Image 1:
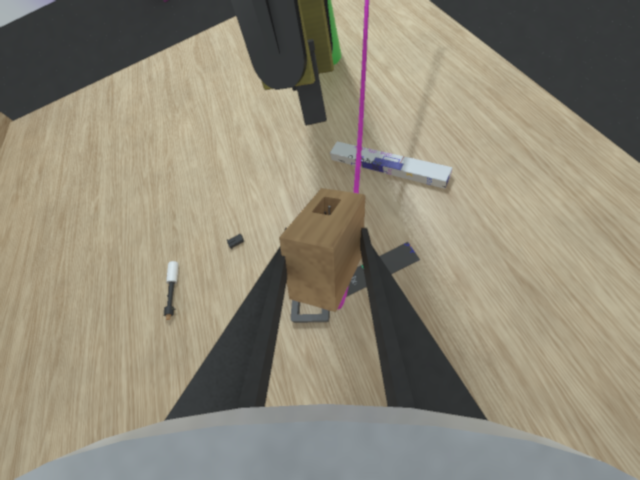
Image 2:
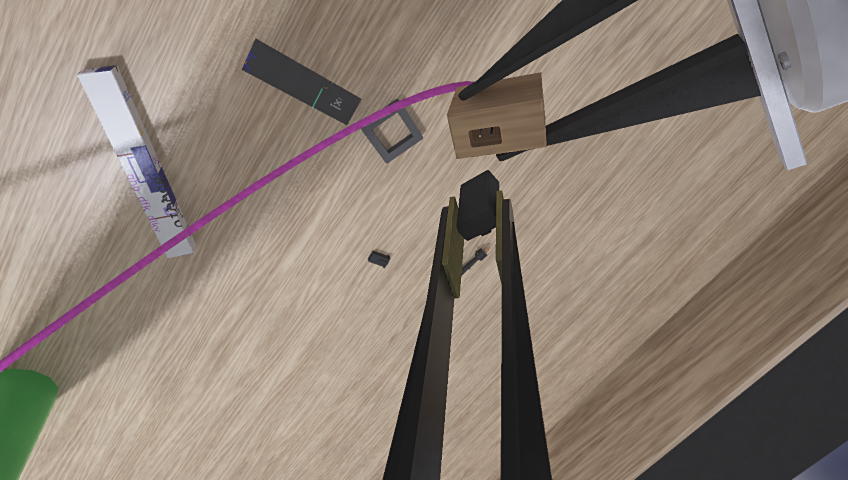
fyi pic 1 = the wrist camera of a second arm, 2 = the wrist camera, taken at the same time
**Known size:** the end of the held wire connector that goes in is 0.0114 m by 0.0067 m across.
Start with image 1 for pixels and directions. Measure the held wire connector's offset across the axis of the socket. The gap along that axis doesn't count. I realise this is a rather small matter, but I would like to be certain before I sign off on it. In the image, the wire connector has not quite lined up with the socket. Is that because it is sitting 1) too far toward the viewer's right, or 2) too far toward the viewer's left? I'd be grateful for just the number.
2
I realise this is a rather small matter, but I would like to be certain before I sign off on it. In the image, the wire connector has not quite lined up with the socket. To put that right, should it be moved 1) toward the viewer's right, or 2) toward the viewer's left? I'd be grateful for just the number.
1
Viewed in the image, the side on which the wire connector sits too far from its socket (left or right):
Left
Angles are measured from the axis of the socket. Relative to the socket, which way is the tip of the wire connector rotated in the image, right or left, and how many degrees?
Right, 8 degrees
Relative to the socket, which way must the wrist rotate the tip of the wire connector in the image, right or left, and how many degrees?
Left, 8 degrees
